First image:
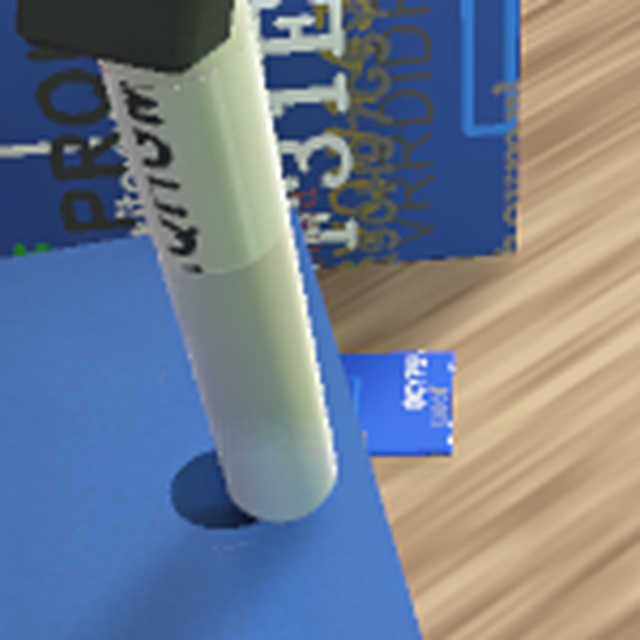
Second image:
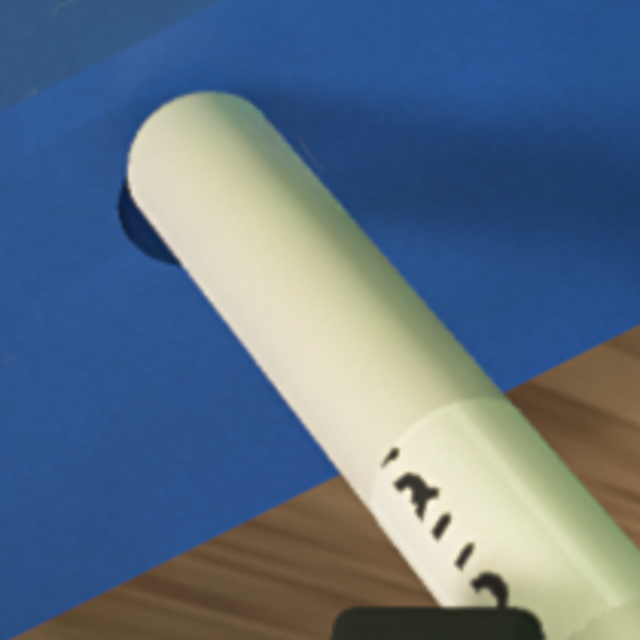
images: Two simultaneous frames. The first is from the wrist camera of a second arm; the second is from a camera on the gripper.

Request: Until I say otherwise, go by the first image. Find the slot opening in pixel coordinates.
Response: (229, 487)
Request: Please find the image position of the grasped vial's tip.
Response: (282, 479)
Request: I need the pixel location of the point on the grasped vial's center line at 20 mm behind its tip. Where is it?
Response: (246, 331)
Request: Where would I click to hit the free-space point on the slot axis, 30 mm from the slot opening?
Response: (182, 179)
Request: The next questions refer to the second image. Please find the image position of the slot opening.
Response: (202, 201)
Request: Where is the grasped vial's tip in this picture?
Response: (194, 152)
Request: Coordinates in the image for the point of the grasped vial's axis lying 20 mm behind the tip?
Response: (345, 339)
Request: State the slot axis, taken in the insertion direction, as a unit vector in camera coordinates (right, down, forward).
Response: [-0.32, -0.67, 0.67]
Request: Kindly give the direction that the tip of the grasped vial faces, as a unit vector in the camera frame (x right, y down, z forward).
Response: [-0.55, -0.60, 0.59]
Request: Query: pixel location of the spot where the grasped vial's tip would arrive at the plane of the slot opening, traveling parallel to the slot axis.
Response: (190, 140)
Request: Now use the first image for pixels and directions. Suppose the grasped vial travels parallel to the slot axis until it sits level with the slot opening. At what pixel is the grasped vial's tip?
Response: (284, 490)
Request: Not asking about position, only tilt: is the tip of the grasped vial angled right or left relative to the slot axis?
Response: Right
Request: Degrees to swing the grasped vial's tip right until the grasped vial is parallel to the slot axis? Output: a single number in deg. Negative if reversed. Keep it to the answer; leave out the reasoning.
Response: -4
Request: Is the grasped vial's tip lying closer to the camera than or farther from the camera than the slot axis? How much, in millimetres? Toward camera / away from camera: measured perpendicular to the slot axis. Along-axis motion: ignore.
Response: 1.3 mm closer
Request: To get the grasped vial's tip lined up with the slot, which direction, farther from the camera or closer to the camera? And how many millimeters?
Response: 1.3 mm farther
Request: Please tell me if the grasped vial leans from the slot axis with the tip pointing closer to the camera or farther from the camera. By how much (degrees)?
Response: 14 degrees farther
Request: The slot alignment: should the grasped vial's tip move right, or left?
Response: Left
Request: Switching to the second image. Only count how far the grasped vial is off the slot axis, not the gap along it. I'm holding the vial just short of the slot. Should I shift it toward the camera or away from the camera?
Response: I should shift it away from the camera.
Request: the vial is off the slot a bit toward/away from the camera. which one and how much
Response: toward, 4.7 mm
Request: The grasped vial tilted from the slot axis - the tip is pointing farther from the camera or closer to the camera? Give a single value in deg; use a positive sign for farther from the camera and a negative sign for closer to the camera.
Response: -1
